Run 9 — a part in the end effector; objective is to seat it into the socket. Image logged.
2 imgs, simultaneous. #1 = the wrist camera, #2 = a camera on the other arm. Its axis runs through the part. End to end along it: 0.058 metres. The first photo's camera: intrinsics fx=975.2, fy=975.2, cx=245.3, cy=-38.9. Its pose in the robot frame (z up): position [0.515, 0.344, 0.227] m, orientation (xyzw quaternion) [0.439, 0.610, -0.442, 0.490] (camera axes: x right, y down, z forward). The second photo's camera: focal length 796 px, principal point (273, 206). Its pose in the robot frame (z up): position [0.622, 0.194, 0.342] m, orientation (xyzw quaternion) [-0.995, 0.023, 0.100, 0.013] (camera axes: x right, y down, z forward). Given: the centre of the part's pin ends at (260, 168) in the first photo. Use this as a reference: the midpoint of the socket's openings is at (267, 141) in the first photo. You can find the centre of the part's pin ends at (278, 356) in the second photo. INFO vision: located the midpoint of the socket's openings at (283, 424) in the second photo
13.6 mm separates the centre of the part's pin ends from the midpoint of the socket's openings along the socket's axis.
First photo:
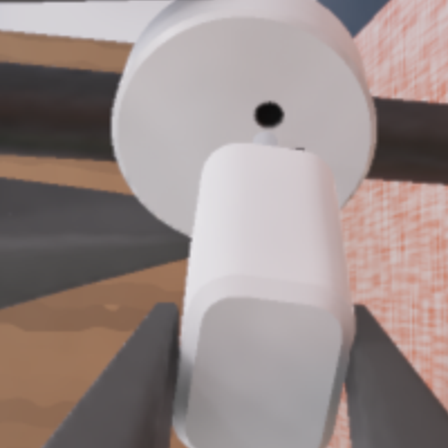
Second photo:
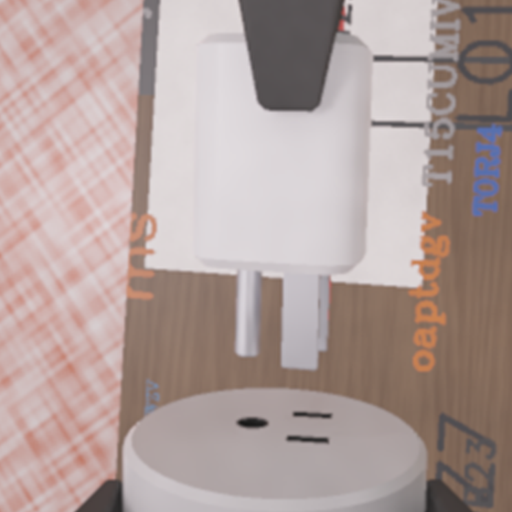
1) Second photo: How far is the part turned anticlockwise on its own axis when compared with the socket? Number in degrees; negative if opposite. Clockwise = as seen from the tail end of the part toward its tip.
-5.1
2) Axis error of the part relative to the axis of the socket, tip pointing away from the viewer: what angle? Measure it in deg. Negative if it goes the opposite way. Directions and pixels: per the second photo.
-0.3
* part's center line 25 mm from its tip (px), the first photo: (261, 242)
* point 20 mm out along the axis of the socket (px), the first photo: (267, 191)
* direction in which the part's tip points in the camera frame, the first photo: [0.01, -0.30, 0.95]
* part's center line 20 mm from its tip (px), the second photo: (281, 250)
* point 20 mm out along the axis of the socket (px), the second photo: (286, 321)
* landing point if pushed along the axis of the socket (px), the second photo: (276, 427)
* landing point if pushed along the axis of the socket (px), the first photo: (260, 135)
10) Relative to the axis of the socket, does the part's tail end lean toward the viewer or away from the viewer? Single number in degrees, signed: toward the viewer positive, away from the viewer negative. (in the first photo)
0.0
